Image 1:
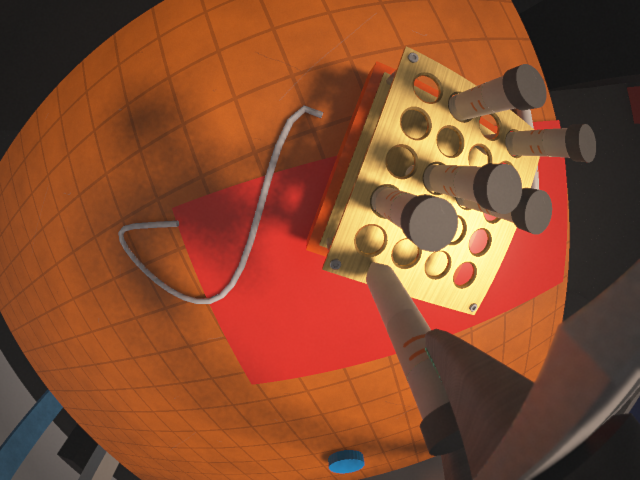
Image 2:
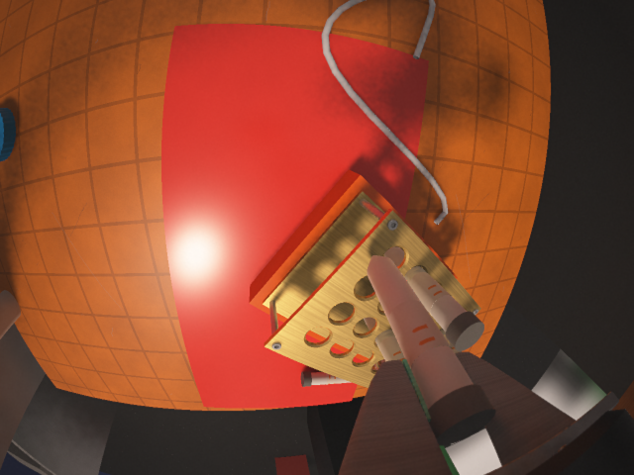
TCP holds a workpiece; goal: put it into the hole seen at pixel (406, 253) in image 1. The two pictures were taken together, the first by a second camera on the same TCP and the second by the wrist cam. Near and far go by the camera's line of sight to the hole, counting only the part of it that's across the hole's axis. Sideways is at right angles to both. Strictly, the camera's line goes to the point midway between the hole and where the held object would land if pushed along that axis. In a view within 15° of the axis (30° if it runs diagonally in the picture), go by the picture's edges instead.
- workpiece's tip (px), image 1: [373, 265]
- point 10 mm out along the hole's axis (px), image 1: [413, 259]
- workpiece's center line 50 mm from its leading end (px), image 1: [404, 323]
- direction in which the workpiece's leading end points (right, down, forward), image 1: [-0.07, -0.38, 0.92]
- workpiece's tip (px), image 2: [374, 258]
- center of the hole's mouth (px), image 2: [368, 288]
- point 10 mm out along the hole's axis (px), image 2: [374, 297]
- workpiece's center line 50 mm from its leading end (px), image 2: [406, 314]
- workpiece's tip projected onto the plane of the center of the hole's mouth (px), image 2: [373, 257]
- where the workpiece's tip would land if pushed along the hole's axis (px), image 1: [373, 264]
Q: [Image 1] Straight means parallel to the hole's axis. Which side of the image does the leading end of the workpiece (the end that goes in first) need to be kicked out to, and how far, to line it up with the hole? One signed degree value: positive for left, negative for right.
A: -2°
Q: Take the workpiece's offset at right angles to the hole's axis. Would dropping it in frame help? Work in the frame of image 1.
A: No
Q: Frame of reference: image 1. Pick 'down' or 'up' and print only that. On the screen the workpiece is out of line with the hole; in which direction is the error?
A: down
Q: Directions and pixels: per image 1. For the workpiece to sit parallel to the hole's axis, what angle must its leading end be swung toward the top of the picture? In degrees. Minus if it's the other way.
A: -7
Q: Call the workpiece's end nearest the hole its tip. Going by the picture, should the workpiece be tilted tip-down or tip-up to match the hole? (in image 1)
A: tip-down
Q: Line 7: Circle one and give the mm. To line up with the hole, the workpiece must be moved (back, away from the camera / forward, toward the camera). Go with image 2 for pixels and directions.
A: Back, away from the camera, 15.2 mm
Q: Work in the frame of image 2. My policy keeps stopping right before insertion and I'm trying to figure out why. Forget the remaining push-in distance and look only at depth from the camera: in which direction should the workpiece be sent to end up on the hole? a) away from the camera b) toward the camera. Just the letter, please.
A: a
